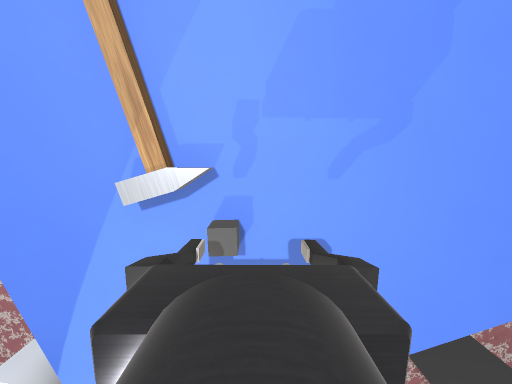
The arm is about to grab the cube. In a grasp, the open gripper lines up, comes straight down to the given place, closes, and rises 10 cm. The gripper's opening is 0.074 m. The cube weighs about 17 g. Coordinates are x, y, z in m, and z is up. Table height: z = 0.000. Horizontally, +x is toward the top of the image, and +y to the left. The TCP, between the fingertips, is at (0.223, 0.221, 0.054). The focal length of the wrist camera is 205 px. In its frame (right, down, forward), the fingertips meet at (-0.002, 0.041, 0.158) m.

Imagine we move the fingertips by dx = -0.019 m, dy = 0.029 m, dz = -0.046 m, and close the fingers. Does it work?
Yes
